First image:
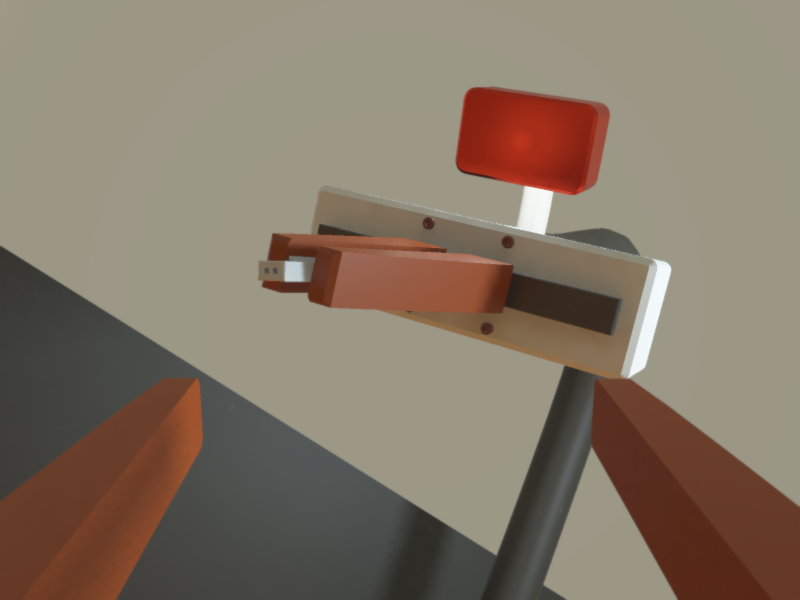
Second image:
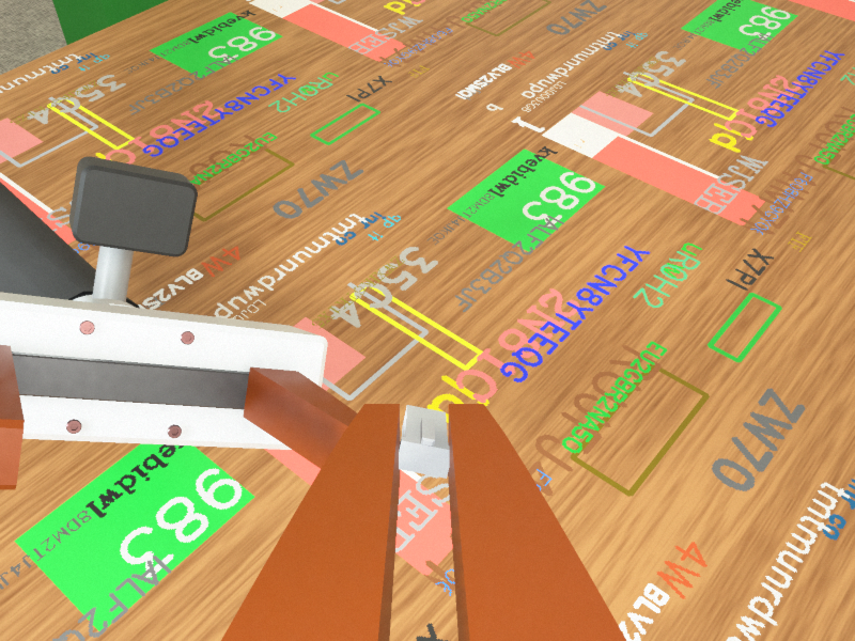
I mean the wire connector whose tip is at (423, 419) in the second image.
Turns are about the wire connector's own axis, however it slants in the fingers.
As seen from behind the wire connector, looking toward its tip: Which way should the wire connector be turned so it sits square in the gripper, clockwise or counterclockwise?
counterclockwise
